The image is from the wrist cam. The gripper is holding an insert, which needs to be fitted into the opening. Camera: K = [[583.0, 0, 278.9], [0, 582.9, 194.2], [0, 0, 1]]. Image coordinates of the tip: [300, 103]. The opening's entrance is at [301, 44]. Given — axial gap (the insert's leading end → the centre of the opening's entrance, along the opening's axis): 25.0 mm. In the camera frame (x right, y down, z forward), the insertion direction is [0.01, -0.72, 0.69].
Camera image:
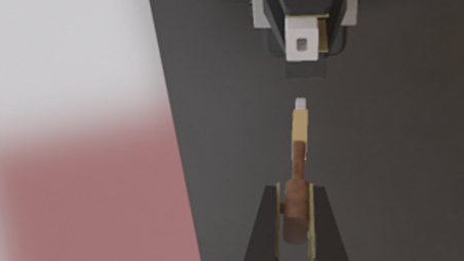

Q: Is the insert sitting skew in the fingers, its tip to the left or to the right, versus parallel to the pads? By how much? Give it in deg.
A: right, 2 degrees
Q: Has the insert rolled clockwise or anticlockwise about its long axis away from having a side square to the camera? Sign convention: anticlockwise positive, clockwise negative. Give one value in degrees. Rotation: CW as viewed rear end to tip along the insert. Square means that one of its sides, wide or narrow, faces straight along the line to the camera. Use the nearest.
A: 0
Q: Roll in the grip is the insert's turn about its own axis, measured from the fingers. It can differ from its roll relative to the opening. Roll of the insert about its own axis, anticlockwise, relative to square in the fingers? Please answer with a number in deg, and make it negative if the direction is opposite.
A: 0
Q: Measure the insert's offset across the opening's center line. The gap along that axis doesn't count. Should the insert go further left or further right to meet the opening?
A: right
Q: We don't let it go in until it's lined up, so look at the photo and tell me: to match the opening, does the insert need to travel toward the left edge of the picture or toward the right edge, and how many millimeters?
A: Toward the right edge, 1 mm
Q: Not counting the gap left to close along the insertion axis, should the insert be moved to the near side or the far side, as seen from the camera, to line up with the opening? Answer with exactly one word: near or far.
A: near
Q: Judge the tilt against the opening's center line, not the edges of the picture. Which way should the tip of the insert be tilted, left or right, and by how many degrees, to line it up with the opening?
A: Left, 2 degrees
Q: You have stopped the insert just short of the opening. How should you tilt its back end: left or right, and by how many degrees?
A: Right, 2°
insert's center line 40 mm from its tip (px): [296, 202]
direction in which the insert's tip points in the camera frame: [0.05, -0.72, 0.70]
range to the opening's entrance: 19.2 cm
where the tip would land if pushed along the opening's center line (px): [299, 56]
